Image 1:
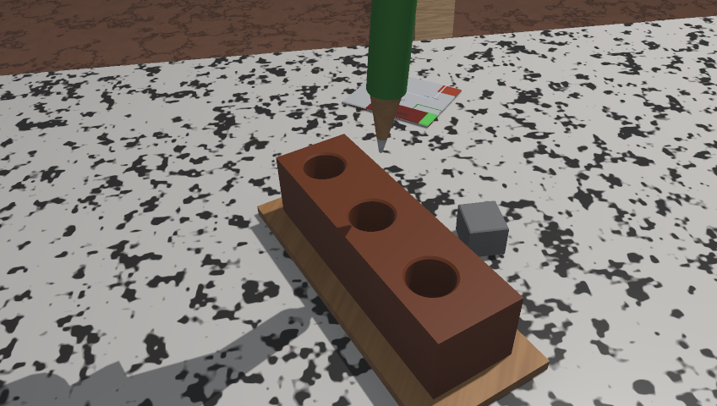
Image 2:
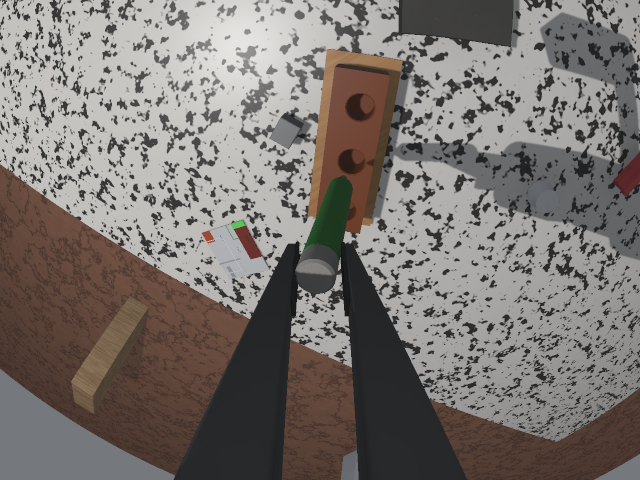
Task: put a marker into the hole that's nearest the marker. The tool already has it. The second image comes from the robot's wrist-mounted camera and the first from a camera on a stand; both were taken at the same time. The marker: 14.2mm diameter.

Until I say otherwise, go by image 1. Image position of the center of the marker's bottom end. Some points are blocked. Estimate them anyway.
(380, 151)
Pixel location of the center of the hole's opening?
(371, 214)
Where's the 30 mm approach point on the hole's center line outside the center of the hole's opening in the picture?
(370, 154)
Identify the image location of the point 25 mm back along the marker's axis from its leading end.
(385, 96)
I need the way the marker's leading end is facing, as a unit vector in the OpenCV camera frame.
[-0.04, 0.72, 0.69]
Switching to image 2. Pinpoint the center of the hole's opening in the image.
(351, 162)
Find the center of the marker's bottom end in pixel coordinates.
(344, 175)
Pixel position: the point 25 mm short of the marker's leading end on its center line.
(341, 187)
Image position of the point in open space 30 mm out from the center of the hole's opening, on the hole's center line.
(349, 178)
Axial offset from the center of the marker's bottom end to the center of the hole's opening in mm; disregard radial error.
31.2 mm
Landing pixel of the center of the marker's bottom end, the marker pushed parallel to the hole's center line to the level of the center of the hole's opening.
(347, 159)
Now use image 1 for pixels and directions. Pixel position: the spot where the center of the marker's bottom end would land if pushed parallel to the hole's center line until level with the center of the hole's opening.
(381, 213)
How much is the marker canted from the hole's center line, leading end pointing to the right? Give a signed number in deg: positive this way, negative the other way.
-4
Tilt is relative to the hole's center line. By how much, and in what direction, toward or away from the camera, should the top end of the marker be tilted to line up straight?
4° away from the camera
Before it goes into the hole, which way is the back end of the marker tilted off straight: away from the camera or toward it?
The back end is tilted 4° toward the camera.
